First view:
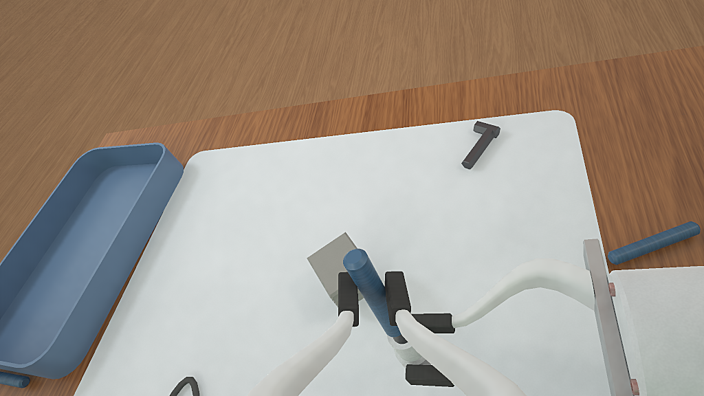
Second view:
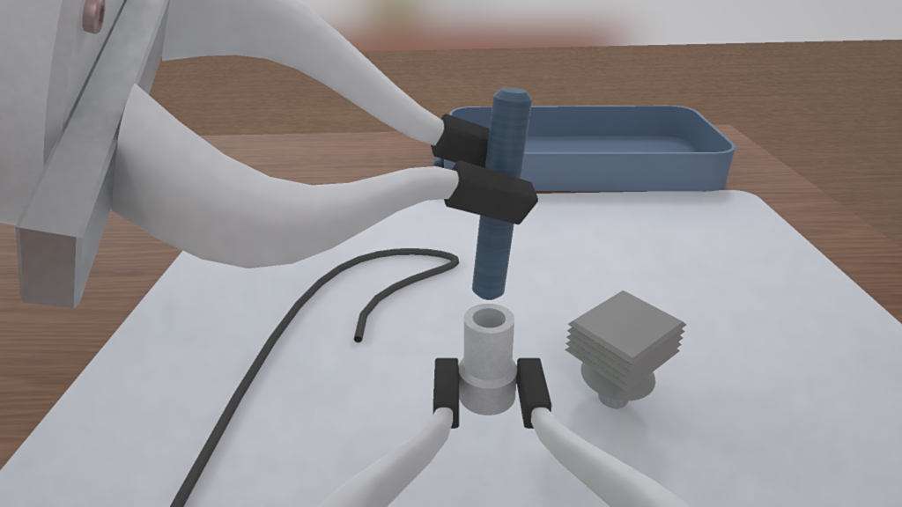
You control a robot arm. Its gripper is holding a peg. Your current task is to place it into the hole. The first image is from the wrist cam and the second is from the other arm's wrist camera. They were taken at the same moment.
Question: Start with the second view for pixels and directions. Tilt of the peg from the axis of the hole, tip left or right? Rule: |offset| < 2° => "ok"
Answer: left
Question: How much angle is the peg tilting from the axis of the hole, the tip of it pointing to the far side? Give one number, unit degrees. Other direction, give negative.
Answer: -1.3
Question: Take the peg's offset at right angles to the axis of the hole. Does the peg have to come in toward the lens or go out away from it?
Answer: in
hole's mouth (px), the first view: [402, 333]
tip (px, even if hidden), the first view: [395, 328]
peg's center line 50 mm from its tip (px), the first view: [355, 259]
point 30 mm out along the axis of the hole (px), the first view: [382, 304]
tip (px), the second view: [487, 294]
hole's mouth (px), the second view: [489, 317]
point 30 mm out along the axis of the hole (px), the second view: [492, 214]
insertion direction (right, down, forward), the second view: [0.01, 0.87, 0.49]
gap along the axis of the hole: 7 mm
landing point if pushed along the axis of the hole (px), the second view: [486, 315]
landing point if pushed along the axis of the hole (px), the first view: [399, 334]
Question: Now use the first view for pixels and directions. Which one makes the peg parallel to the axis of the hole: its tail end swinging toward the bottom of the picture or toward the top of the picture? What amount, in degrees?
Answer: down, 5.1°
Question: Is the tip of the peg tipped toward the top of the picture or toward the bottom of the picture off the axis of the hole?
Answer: down
